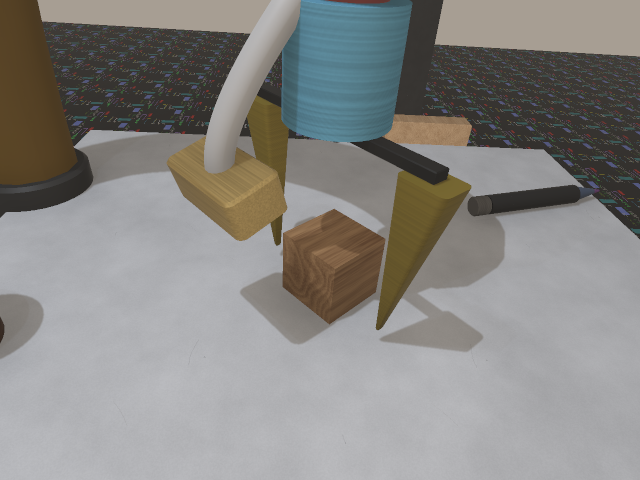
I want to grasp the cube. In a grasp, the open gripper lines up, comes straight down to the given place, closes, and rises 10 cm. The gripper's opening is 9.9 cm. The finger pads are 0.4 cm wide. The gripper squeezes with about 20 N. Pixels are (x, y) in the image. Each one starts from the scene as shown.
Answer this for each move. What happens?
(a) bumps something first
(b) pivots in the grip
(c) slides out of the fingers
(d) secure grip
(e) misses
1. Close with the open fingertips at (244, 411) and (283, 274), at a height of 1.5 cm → a
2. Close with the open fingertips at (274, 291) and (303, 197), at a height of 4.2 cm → c
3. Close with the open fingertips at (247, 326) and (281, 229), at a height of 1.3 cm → e
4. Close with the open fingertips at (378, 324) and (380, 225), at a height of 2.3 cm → c
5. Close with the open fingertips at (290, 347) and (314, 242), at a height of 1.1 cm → c
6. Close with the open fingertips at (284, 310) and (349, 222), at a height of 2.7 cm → c
